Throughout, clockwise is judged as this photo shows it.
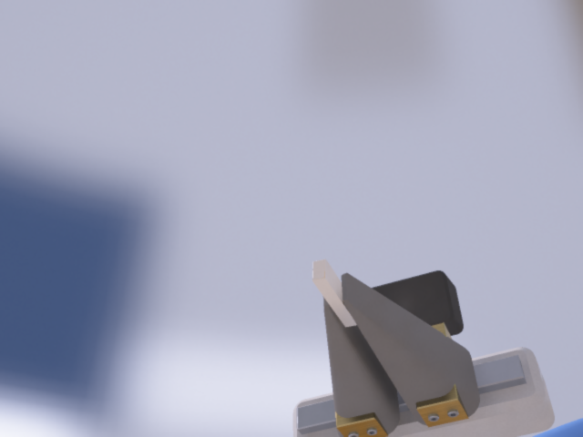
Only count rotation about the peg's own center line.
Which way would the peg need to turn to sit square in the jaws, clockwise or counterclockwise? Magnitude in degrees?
counterclockwise, 5.1°
